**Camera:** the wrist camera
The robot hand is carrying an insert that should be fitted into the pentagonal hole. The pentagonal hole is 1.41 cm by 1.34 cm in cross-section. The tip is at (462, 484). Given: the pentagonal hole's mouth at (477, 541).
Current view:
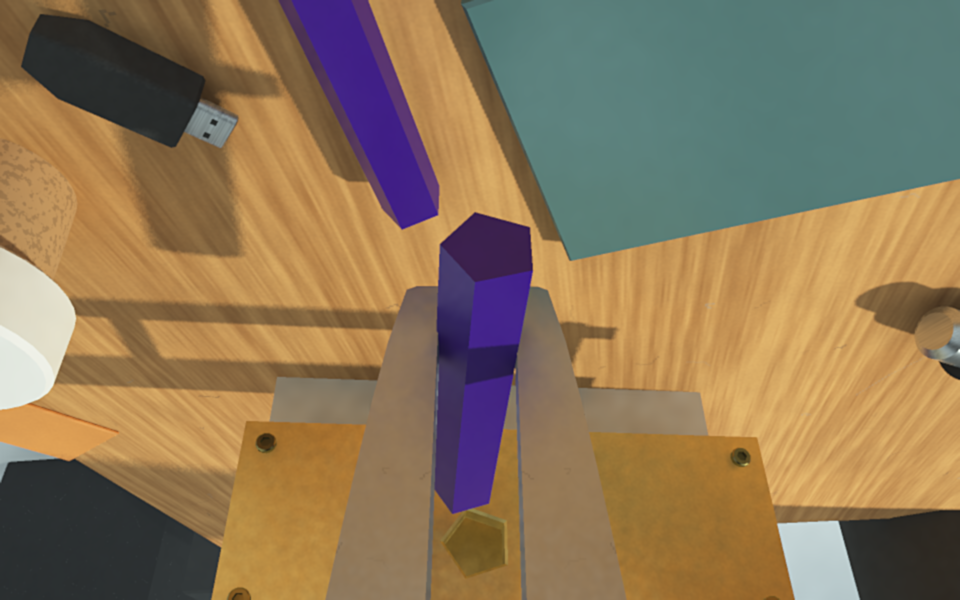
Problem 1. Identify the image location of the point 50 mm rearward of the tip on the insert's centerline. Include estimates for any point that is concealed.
(480, 330)

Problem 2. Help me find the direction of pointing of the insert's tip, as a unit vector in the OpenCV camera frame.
[-0.07, 0.64, 0.77]

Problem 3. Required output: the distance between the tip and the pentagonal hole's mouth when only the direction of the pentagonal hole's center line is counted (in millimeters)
21 mm

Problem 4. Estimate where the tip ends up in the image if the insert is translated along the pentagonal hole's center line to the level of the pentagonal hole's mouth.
(456, 518)

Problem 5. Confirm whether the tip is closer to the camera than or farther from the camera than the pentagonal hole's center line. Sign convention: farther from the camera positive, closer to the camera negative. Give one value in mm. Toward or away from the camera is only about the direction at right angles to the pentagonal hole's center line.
4

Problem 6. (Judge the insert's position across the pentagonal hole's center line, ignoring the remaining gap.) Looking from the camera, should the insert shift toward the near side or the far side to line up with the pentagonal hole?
Near side

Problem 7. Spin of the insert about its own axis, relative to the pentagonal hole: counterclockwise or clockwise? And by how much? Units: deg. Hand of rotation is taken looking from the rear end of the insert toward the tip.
0°

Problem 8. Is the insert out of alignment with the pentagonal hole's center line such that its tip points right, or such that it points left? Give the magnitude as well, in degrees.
Right, 2°

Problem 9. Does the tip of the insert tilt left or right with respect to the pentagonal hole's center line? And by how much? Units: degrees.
Right, 2°

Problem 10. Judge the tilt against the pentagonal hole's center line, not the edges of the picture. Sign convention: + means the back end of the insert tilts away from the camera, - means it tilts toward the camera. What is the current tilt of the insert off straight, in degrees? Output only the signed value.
+5

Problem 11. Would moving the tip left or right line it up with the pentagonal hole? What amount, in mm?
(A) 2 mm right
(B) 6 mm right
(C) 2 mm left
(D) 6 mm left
B

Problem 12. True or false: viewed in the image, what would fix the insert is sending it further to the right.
True
